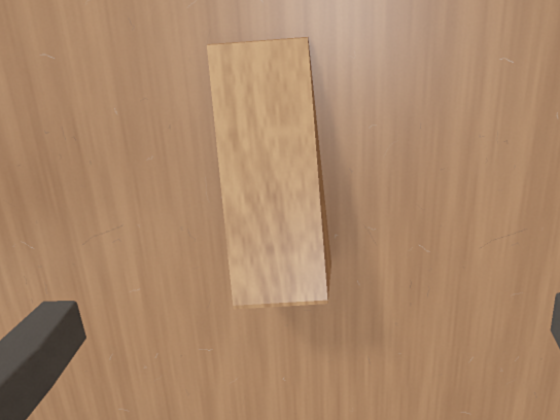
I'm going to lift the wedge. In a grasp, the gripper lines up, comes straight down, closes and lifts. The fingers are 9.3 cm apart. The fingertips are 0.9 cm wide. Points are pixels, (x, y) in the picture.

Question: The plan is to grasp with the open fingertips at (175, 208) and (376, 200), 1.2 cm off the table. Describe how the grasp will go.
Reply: It's held firmly, and lifts cleanly.
